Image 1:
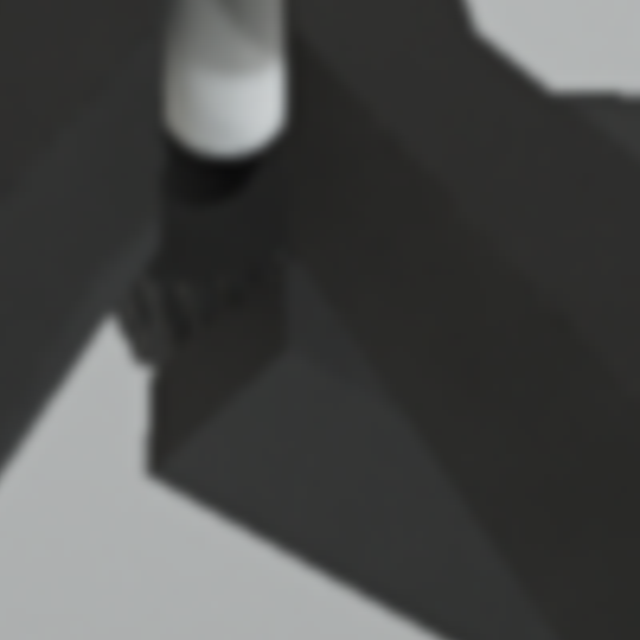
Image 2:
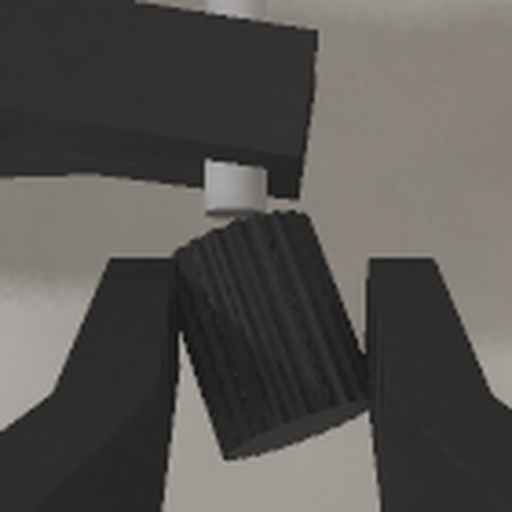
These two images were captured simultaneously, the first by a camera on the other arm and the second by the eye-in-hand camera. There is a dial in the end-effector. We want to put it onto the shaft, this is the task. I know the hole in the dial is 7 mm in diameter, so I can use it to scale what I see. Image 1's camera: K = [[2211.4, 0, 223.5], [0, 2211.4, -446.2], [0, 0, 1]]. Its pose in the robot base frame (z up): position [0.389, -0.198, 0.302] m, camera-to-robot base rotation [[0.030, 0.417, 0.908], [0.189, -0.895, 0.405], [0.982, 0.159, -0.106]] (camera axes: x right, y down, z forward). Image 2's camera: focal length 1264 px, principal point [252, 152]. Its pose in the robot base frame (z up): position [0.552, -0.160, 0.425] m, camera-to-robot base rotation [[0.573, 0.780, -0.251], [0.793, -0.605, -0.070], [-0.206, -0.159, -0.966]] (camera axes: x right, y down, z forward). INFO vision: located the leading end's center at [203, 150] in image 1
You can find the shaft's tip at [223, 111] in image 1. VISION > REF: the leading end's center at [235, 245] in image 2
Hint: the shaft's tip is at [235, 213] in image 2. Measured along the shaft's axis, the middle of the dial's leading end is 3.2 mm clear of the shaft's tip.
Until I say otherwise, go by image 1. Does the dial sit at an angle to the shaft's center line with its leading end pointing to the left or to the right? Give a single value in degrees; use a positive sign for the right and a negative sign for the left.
-6

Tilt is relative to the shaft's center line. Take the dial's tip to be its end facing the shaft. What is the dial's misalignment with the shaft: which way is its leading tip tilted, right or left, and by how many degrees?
Left, 6 degrees

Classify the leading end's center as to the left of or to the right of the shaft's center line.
left

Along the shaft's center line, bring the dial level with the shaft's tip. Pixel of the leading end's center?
[203, 111]

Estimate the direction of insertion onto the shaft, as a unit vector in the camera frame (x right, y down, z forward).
[0.00, -0.87, -0.50]

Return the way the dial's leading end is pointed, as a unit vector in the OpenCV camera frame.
[-0.10, -0.64, -0.76]

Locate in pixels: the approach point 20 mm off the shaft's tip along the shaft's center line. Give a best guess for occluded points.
[223, 342]

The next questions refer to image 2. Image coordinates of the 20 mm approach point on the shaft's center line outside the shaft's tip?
[233, 405]

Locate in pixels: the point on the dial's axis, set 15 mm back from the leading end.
[283, 377]

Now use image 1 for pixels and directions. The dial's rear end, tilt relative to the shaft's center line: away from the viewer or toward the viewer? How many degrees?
20° away

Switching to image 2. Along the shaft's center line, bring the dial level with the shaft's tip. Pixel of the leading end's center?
[235, 216]

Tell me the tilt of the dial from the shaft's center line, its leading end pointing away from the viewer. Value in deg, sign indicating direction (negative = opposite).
+7
